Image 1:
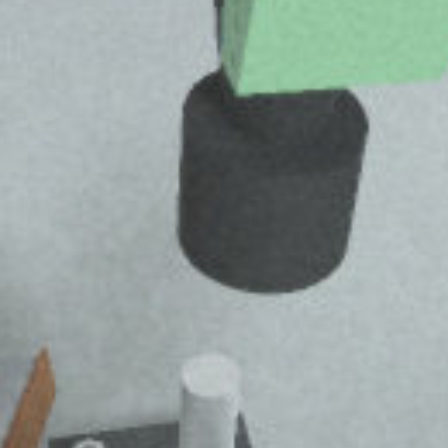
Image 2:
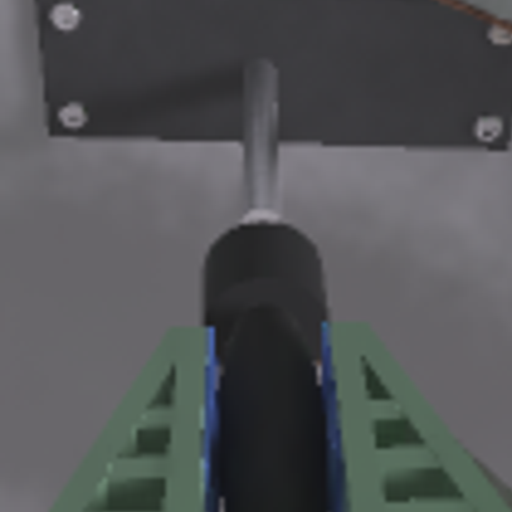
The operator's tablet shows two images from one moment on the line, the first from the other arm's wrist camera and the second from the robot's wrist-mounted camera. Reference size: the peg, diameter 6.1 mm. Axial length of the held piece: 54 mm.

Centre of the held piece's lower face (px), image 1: (263, 234)
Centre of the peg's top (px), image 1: (211, 375)
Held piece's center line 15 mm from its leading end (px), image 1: (277, 111)
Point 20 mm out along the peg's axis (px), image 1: (221, 235)
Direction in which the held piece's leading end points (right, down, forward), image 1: [-0.16, 0.72, 0.68]
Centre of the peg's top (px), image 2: (261, 226)
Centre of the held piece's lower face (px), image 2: (262, 272)
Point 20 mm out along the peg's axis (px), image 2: (262, 298)
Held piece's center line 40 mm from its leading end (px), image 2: (273, 466)
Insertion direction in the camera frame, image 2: [-0.03, -0.63, 0.77]
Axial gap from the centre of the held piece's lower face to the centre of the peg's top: 19.5 mm
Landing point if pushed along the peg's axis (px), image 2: (262, 202)
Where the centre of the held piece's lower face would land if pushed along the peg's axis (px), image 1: (249, 370)

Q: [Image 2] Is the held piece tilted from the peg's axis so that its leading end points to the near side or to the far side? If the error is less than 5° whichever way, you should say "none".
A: none

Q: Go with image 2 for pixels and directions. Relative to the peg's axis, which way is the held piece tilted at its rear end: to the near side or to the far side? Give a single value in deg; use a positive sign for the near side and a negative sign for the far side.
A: 0

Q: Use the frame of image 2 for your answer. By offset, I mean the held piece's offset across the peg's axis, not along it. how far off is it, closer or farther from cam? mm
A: closer, 4.0 mm

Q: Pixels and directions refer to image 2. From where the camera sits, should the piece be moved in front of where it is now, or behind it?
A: behind
